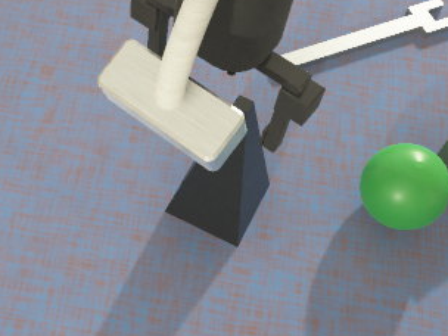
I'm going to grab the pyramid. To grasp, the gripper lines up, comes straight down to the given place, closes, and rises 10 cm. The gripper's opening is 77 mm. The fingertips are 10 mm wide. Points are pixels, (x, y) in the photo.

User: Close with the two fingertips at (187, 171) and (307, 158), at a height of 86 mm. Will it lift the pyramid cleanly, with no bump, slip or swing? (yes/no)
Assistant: no
